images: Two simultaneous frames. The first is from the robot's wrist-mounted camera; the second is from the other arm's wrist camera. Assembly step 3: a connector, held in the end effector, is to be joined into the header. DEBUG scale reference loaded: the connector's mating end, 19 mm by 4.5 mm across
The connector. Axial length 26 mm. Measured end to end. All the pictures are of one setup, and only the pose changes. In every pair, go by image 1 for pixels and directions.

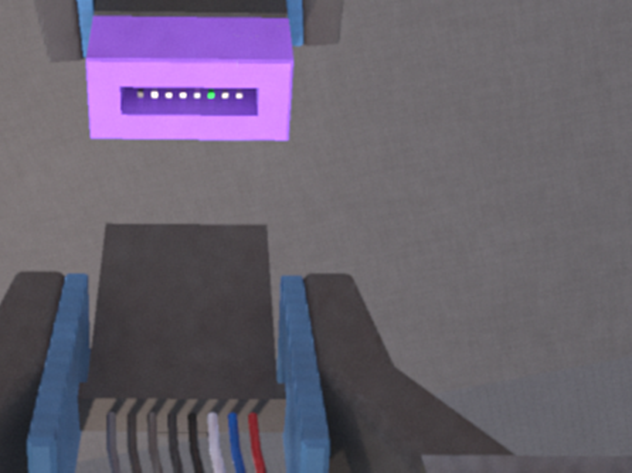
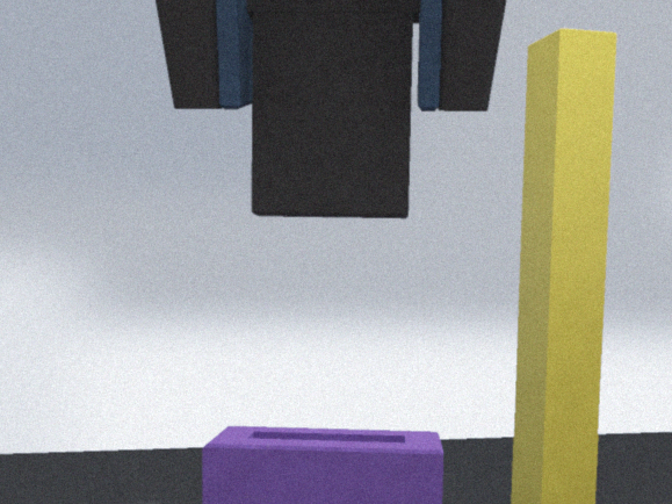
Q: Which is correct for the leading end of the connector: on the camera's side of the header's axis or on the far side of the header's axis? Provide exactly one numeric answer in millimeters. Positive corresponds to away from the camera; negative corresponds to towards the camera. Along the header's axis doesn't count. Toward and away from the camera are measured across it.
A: 0

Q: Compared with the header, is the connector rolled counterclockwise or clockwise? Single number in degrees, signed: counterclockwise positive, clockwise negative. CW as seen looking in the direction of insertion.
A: 0

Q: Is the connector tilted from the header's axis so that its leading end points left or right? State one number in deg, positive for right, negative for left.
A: 0

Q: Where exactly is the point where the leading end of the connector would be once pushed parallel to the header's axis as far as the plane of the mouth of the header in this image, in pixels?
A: [189, 101]

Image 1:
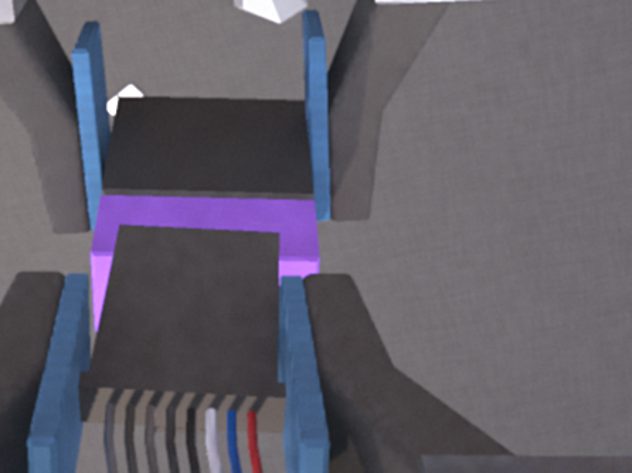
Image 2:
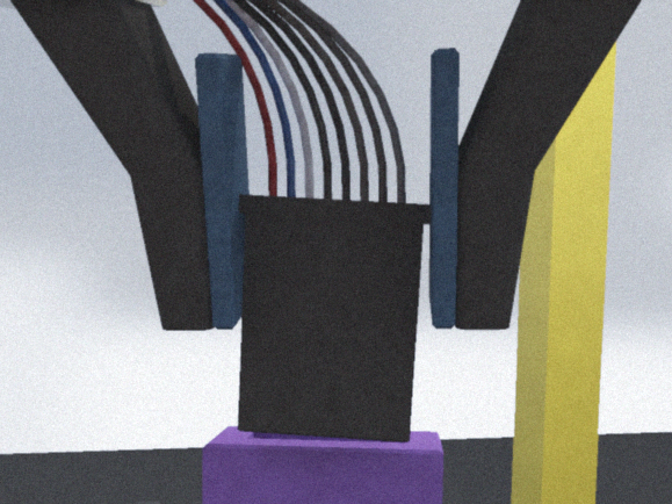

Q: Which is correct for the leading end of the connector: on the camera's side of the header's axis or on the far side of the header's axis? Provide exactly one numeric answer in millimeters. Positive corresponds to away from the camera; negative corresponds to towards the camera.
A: -12

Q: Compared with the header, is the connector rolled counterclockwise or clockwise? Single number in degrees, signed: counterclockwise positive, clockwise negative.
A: 0

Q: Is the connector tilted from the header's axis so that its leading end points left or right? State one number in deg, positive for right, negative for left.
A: 2

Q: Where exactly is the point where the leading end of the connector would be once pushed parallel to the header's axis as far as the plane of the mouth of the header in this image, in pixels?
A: [199, 227]

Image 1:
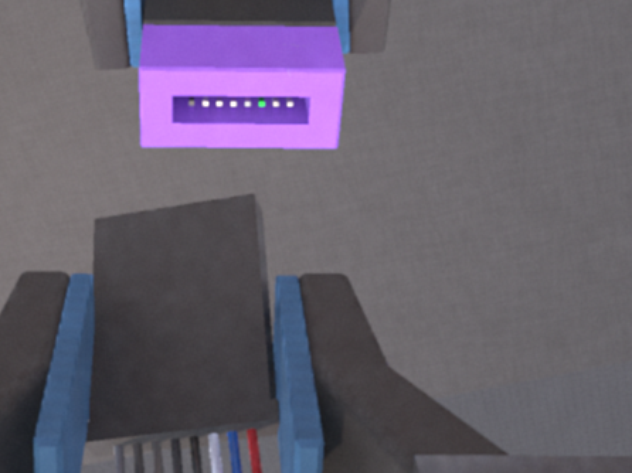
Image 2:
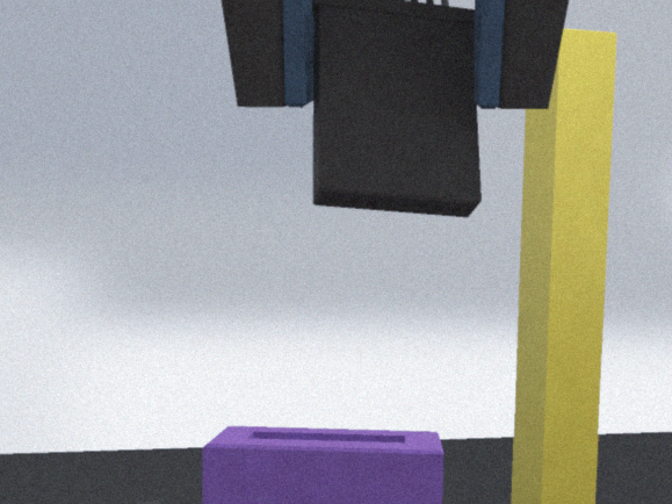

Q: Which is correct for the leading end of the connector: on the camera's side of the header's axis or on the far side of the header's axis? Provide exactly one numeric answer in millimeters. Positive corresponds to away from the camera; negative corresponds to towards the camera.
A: -6

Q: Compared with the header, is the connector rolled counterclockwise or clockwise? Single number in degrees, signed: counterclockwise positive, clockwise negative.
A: 15

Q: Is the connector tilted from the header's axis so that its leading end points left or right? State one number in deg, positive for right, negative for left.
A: -2

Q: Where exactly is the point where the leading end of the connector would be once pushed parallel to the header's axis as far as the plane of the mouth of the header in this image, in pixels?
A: [183, 75]
